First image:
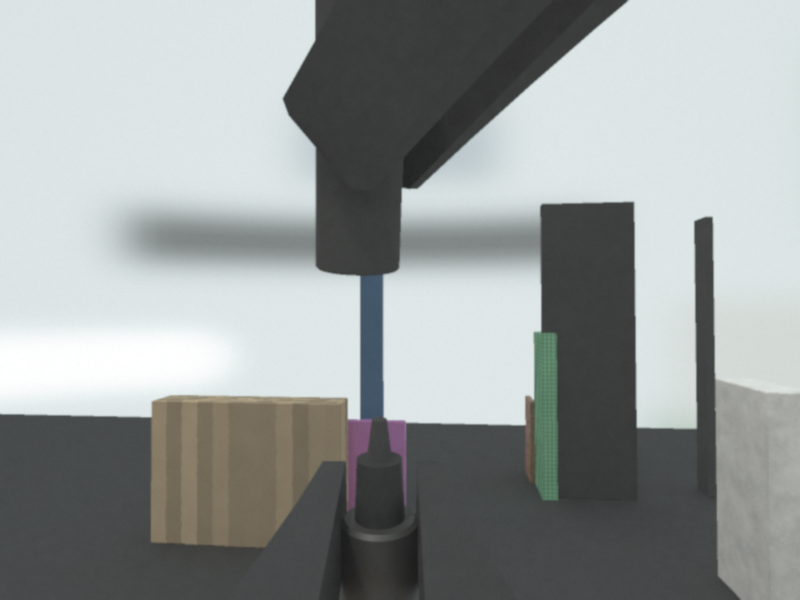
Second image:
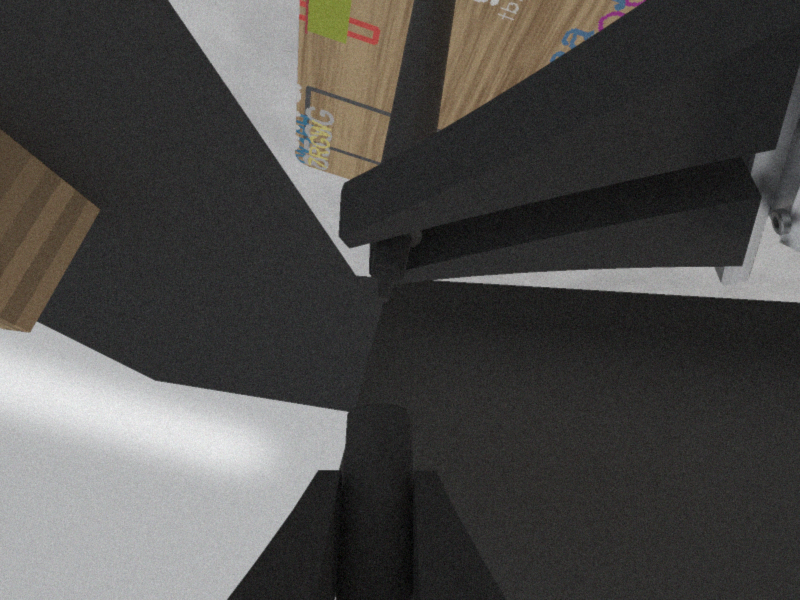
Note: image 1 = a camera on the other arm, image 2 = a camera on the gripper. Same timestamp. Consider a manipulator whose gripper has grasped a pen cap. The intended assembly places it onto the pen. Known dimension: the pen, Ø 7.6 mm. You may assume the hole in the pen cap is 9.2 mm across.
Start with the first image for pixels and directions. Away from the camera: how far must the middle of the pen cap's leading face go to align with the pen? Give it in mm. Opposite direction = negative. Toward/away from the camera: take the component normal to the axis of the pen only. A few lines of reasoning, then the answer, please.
The first image: leading end at [357, 268], pen at [379, 419]
The second image: leading end at [379, 414], pen at [383, 299]
Let g be the gap along the axis, d the offset away from the first image's camera, and s the offset to the right in the first image
s ≈ -3.0 mm
In the first image it looks 20.9 mm out along the axis: 0.96 g + 0.3 d + 0.01 s = 20.9
In the second image it looks 3.0 mm across the axis (right is positive): -0.85 d - 0.53 s = 3.0
Solving: g = 22.3 mm, d = -1.7 mm
Answer: 1.7
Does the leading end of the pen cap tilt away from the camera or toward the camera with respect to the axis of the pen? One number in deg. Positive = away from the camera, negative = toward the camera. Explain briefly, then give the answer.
If it were straight, the pen cap would be seen about 89° from end-on
It's seen about 80° from end-on
Its rear end leans 89 - 80 = 9° toward the camera, so its leading end points away from the camera
Answer: 9
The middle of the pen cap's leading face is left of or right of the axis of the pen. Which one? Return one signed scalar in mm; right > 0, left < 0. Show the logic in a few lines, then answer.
Leading end at [357, 268], pen at [379, 419]
Gap along the axis ≈ 22.4 mm
Pushed straight on, it lands at [358, 422]
Its miss has a component of 20.6 px left
Scale that way ≈ 6.82 px/mm
Offset = 20.6 / 6.82 = 3.0 mm
Answer: -3.0
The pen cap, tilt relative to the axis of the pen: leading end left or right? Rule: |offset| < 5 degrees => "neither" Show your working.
Leading end at [357, 268]
10 mm back along its center line: [358, 196]
If it were straight, that would be at [357, 197]
The difference has a component of 1.8 px right
At about 7.22 px/mm, that's 1.8 / 7.22 = 0.2 mm
Its rear end leans asin(0.2 / 10) = 1° that way, so its leading end points left
Answer: neither
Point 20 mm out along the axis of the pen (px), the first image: [378, 284]
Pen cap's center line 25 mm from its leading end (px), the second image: [375, 569]
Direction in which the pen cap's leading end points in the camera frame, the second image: [0.01, -0.84, 0.54]
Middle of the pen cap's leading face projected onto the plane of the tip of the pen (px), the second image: [397, 305]
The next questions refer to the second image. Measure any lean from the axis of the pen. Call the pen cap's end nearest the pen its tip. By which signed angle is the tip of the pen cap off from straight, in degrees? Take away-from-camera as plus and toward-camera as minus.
+6°
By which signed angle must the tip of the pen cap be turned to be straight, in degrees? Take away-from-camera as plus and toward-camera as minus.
-6°
